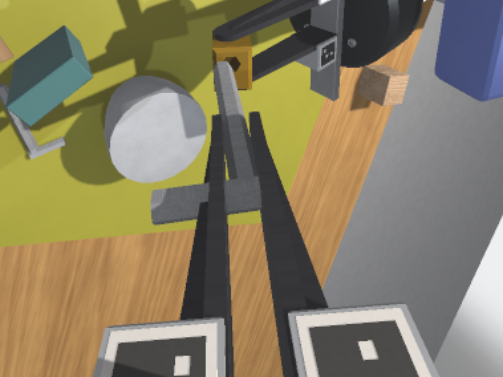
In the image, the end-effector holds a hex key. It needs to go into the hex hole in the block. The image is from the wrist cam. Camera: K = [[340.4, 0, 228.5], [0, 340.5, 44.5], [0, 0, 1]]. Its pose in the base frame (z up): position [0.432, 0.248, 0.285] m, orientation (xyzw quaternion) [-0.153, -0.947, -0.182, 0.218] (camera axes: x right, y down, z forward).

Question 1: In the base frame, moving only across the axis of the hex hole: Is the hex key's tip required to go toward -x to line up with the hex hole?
yes
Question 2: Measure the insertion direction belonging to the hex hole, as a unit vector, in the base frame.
[-0.44, 0.00, -0.90]
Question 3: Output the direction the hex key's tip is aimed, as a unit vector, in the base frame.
[-0.38, -0.01, -0.93]
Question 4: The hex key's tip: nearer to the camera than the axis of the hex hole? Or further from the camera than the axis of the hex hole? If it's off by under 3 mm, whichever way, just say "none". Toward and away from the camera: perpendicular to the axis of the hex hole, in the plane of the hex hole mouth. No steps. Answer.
none
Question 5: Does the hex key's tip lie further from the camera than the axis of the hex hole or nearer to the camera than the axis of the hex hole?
nearer
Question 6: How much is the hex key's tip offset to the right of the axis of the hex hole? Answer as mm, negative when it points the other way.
-3.8
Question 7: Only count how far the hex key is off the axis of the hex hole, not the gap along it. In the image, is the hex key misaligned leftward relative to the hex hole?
Yes
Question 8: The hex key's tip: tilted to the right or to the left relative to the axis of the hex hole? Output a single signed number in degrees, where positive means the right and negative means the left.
-4
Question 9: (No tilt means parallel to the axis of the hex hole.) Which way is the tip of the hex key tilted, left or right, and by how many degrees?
Left, 4 degrees
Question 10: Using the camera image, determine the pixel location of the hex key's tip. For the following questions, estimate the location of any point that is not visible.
[222, 68]
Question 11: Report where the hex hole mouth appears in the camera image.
[231, 64]
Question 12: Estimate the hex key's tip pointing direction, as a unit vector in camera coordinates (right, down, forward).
[-0.11, -0.41, 0.91]
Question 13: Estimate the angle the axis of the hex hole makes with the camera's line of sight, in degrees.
28°
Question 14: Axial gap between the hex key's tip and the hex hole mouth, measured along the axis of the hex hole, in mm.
5.9 mm
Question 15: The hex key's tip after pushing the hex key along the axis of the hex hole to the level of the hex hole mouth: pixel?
[222, 61]
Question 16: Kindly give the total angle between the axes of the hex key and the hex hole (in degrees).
4°
